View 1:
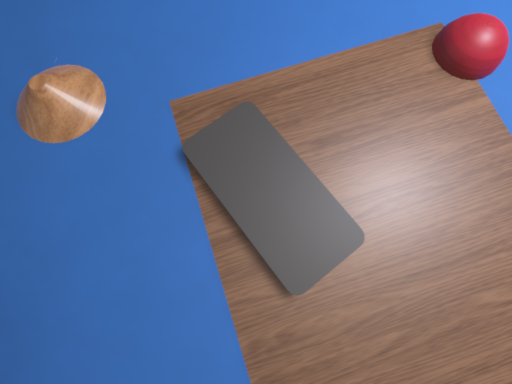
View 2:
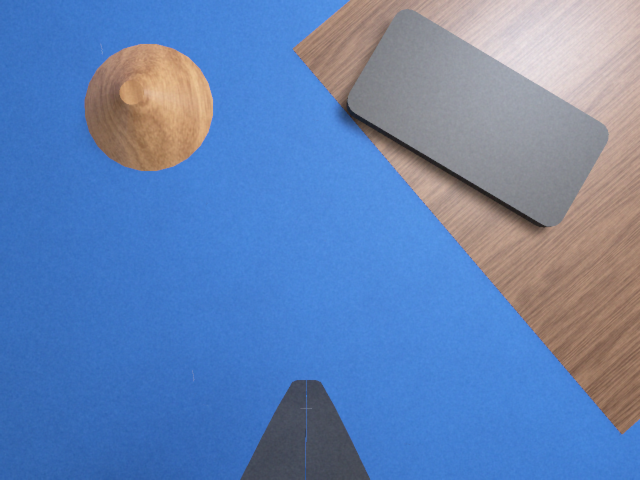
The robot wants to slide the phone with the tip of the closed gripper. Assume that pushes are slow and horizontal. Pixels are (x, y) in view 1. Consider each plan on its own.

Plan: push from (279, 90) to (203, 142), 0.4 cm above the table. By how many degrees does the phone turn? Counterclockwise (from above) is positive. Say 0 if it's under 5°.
30

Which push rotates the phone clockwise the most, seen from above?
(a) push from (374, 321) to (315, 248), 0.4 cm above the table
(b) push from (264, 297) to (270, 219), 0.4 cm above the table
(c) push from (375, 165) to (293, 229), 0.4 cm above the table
(c)

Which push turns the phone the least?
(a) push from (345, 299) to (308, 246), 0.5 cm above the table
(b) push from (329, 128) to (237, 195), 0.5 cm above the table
(a)
